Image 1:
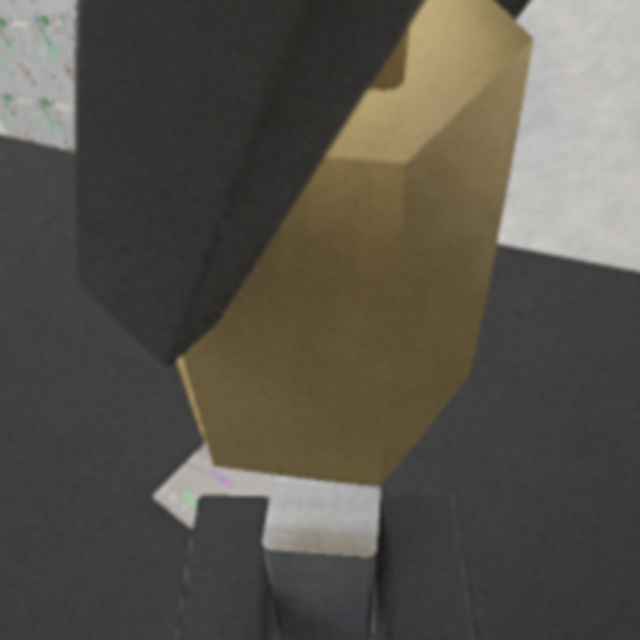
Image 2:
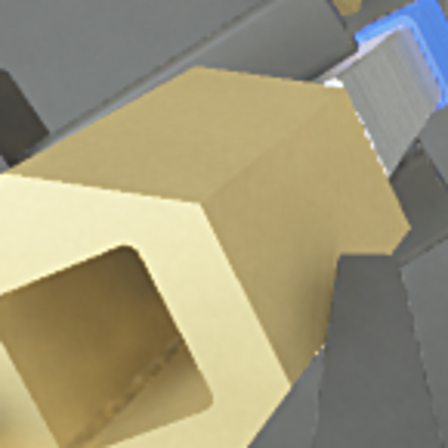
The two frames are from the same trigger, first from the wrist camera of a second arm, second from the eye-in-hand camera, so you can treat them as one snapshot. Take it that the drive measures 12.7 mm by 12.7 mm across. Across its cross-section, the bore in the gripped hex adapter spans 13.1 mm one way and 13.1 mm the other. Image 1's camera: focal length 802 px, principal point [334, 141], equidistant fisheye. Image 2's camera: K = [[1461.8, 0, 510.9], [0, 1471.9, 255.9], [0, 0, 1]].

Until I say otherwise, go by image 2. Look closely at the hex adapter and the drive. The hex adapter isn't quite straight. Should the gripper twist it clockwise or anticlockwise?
anticlockwise
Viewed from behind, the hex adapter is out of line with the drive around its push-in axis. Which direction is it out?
Clockwise
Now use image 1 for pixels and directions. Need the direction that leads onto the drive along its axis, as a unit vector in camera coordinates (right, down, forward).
[0.02, 0.84, 0.54]
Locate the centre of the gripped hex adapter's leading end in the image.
[317, 362]
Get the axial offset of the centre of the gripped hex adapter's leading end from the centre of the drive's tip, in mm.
25.6 mm
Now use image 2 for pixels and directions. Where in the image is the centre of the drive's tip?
[314, 153]
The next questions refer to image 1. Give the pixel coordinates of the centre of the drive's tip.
[323, 506]
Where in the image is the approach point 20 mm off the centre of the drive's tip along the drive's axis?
[318, 400]
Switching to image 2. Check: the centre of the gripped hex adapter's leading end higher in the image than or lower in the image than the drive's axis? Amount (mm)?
0.0 mm
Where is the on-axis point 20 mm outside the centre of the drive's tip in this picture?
[276, 191]
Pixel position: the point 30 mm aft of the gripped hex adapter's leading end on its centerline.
[135, 321]
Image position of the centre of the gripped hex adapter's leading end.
[264, 204]
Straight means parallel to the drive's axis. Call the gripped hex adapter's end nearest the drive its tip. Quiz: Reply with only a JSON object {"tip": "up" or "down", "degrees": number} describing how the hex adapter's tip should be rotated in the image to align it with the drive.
{"tip": "down", "degrees": 4}
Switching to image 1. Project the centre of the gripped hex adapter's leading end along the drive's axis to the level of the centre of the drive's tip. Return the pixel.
[323, 506]
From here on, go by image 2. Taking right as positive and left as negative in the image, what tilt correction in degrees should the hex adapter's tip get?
-6°
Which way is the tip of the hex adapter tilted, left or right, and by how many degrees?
Right, 6 degrees
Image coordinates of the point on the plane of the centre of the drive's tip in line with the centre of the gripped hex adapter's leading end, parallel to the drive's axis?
[314, 153]
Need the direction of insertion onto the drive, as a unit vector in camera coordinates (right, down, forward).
[0.05, -0.25, 0.97]
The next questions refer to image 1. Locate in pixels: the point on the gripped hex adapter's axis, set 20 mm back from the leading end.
[310, 210]
